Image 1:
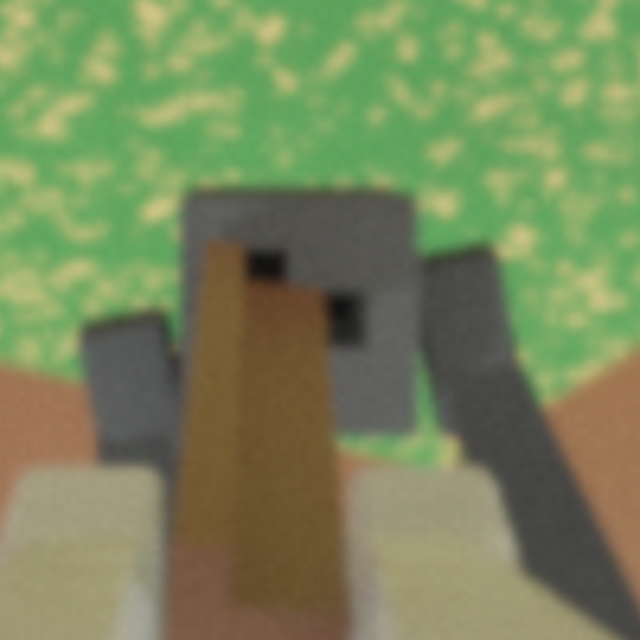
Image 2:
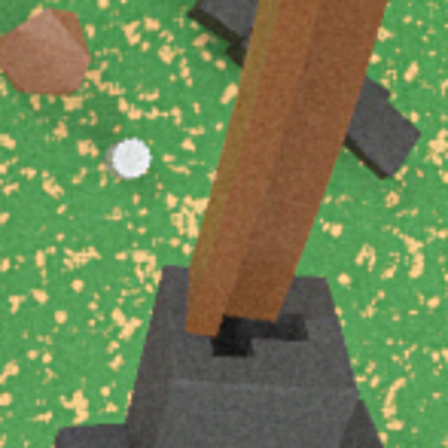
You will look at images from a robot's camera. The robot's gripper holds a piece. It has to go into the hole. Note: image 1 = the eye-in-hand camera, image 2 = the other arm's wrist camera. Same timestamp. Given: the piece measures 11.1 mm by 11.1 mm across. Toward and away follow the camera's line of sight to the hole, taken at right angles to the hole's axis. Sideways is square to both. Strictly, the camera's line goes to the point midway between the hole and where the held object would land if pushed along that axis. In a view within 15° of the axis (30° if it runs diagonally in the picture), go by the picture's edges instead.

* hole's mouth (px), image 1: [298, 318]
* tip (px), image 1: [260, 303]
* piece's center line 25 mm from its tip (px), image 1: [260, 381]
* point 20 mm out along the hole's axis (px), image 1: [303, 337]
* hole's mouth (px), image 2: [257, 324]
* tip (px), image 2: [231, 303]
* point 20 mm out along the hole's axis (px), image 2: [297, 187]
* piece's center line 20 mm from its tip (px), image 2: [272, 184]
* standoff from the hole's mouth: 1.8 mm
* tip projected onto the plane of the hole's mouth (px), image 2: [228, 314]
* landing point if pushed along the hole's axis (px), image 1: [260, 301]
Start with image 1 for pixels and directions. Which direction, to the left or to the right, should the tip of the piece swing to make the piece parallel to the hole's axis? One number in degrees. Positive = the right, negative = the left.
-0.2
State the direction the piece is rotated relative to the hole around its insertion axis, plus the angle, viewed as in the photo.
clockwise, 4.8°
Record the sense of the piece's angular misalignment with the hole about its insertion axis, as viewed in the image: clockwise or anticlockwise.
clockwise
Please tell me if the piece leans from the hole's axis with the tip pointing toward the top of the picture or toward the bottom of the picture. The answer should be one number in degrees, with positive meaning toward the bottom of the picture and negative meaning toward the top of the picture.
-10.7
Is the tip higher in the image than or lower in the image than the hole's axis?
higher
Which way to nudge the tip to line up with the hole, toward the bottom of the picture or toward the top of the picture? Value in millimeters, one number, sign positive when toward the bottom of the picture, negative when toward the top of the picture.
1.6
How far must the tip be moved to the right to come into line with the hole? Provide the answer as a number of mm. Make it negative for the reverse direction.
3.6
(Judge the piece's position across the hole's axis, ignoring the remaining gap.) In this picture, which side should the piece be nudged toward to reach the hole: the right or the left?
It should be nudged toward the right.
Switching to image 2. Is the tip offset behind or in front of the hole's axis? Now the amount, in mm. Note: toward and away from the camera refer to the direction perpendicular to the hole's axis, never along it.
0.4 mm behind
